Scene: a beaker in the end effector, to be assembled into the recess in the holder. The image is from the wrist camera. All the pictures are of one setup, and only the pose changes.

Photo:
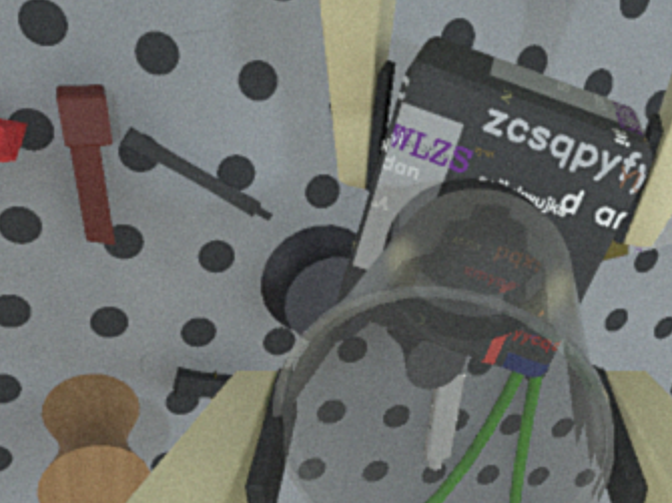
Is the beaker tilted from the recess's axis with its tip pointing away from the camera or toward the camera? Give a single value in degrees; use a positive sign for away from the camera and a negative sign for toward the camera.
3
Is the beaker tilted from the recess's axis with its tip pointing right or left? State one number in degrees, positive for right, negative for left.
2
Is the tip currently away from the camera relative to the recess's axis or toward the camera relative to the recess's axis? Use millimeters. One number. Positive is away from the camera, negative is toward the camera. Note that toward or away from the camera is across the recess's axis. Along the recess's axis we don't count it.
-5.4
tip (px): (478, 278)
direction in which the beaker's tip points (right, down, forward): [0.17, -0.48, 0.86]
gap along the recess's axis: 17.6 mm

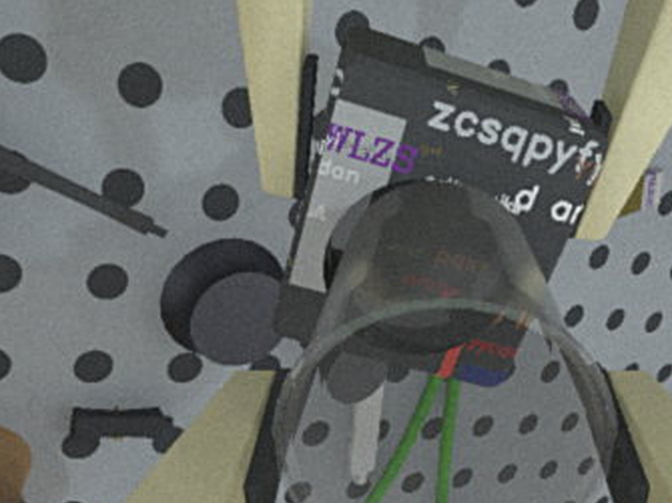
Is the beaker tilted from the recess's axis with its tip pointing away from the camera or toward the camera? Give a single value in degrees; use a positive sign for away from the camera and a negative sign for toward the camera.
0
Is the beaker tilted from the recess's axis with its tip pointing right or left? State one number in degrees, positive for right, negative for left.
2
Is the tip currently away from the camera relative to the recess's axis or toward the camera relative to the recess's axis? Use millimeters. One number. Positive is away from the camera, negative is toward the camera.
-1.6
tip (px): (436, 268)
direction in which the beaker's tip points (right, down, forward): [0.00, -0.53, 0.85]
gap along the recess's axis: 2.4 mm

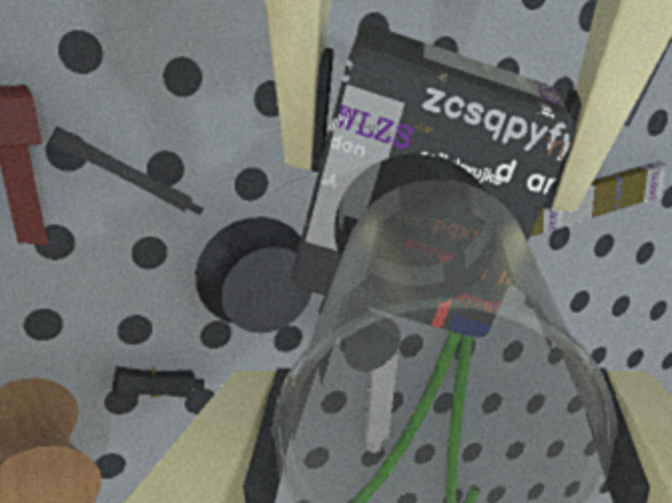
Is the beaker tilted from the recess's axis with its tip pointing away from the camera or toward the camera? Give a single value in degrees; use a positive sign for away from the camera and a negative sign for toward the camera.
0
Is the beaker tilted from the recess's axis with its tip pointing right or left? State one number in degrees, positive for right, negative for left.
0
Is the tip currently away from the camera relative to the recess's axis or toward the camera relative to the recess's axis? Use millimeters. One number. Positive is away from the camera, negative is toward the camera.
-6.9
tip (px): (436, 268)
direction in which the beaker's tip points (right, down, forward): [0.00, -0.53, 0.85]
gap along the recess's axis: 34.7 mm

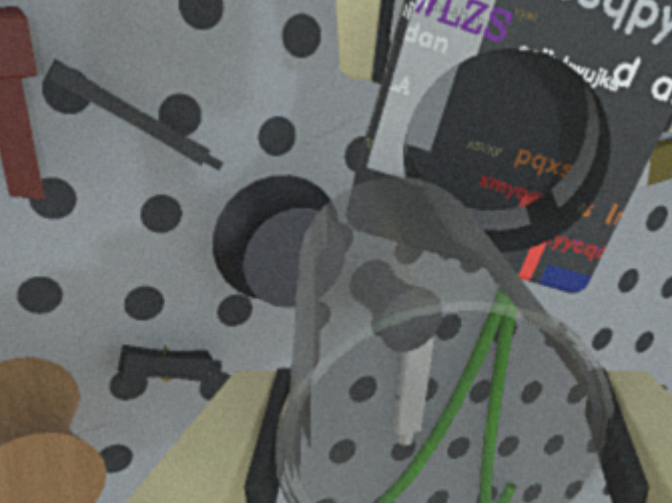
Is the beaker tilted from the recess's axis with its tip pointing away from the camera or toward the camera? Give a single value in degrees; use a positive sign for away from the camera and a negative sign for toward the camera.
-2
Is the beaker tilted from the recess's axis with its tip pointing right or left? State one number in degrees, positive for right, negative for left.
-9
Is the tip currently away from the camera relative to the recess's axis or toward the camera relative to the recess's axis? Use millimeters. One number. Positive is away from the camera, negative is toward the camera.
19.0
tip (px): (392, 266)
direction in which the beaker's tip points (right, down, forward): [-0.16, -0.54, 0.82]
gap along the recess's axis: 5.8 mm
